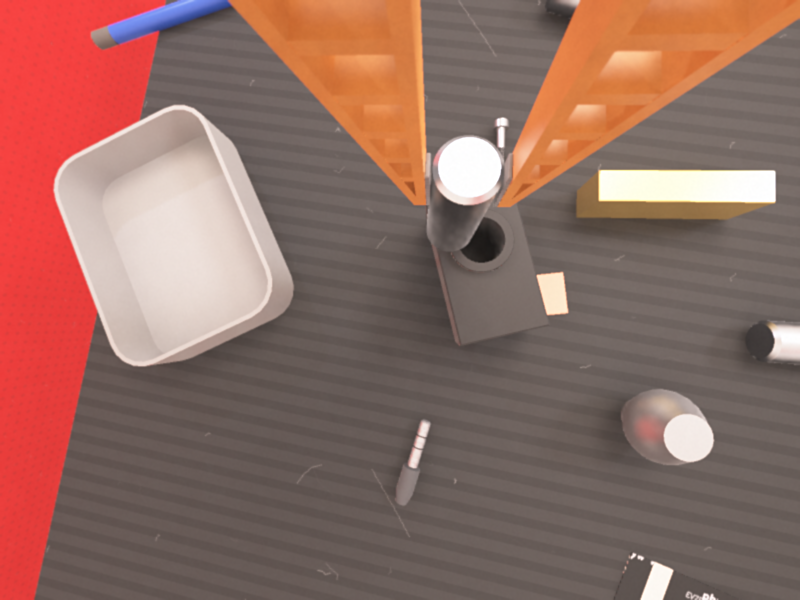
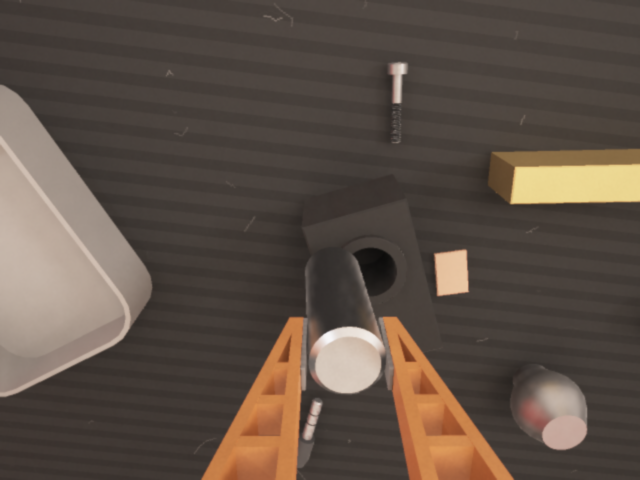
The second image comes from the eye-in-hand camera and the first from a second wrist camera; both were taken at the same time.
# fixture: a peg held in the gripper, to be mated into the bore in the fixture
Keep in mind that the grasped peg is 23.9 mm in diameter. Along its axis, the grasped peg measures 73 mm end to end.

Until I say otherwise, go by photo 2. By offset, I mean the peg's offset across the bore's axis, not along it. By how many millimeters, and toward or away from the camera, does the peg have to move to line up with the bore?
5.8 mm away from the camera.
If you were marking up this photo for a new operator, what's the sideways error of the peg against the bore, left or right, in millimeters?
Left, 16.6 mm
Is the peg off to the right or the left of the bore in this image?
The left
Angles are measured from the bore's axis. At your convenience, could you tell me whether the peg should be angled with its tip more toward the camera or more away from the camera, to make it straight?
Toward
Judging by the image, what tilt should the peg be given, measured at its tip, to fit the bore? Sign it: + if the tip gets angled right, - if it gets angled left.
2.9°
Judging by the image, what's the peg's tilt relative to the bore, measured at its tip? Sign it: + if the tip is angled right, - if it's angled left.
-2.9°
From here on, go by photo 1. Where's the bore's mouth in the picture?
(481, 239)
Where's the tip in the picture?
(449, 229)
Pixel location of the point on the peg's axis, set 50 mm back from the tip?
(460, 193)
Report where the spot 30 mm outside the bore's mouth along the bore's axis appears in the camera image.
(489, 225)
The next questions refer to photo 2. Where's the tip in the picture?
(332, 270)
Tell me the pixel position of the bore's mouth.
(369, 272)
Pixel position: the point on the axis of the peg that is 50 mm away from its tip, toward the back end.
(341, 327)
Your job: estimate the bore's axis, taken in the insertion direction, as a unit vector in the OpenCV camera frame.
[0.01, -0.37, 0.93]
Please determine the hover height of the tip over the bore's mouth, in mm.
5.2 mm
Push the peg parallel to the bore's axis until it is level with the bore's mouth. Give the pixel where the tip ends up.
(331, 265)
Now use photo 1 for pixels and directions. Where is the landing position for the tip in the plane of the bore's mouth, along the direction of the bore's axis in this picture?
(448, 232)
